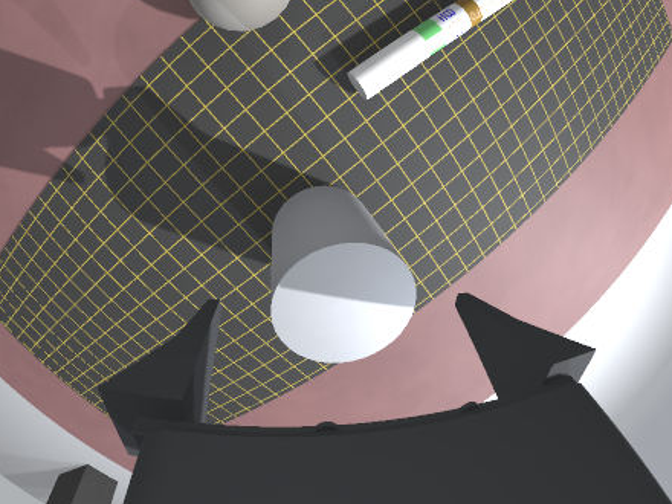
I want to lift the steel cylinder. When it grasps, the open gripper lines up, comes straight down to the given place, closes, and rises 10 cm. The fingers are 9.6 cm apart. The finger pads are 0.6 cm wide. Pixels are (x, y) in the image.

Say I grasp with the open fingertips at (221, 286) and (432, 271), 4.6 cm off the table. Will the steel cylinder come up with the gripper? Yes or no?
Yes
